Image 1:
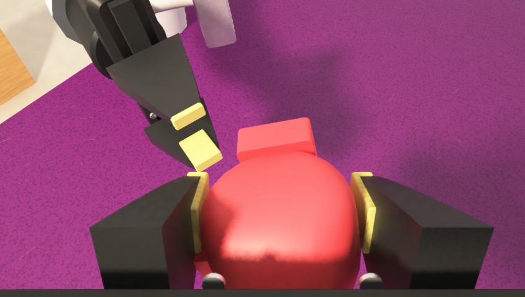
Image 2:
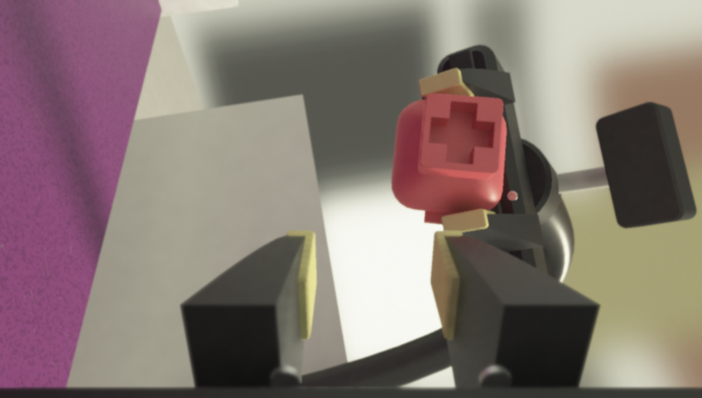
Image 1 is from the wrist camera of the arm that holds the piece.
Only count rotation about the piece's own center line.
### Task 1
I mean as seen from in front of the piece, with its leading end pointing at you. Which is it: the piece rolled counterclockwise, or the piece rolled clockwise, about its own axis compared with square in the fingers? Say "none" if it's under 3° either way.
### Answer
clockwise

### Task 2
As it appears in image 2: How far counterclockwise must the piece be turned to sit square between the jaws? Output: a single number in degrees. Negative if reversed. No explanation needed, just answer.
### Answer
14

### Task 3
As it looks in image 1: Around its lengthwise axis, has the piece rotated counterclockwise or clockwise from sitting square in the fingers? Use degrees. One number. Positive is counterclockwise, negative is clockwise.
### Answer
14

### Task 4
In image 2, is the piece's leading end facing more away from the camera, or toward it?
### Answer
toward
